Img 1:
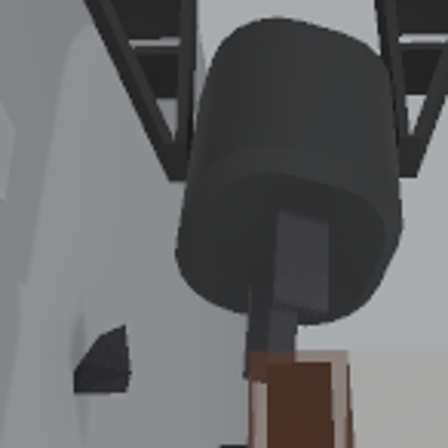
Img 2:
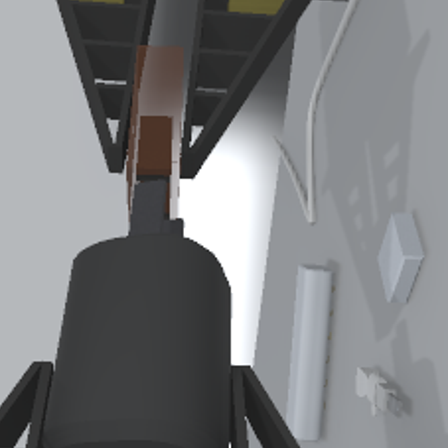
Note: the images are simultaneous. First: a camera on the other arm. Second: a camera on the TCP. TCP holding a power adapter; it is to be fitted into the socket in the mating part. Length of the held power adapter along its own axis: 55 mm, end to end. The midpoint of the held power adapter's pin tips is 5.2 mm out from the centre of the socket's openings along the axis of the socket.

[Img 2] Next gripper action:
Roll the power adapter 17.8° clockwise, as seen from its tail end. Move the power adapter 0.15 cm left and 0.51 cm away from the camera. Then slide it straight in.

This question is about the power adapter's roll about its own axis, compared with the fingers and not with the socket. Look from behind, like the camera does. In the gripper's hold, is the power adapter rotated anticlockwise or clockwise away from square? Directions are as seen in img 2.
It's rotated anticlockwise by 17.8 degrees.

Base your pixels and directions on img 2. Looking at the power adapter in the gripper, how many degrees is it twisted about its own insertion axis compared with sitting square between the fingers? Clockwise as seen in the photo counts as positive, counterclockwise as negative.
-17.8°

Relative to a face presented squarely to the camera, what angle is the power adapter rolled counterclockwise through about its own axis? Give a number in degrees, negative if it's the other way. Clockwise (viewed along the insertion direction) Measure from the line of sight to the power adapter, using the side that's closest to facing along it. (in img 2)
20.7
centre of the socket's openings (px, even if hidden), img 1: (299, 408)
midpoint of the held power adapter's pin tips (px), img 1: (284, 346)
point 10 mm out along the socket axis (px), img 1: (298, 348)
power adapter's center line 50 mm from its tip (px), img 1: (293, 116)
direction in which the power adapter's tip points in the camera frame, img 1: [0.03, 0.60, -0.80]
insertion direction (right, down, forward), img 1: [0.06, 0.61, -0.79]
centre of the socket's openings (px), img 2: (153, 198)
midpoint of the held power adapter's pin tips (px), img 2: (160, 202)
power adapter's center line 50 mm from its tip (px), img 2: (138, 436)
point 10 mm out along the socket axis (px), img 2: (151, 235)
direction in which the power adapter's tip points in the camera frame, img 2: [0.06, -0.78, 0.62]
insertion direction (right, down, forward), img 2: [0.03, -0.78, 0.62]
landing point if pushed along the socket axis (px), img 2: (161, 183)
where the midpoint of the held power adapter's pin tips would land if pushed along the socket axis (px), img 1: (284, 378)

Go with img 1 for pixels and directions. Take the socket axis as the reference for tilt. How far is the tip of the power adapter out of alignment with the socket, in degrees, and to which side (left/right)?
1.9 degrees, left

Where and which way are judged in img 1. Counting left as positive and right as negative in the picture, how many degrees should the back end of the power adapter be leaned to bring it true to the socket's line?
1.9°

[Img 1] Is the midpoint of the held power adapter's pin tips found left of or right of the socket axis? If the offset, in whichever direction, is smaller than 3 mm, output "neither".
neither

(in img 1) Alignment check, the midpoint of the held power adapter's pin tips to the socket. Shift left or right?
right
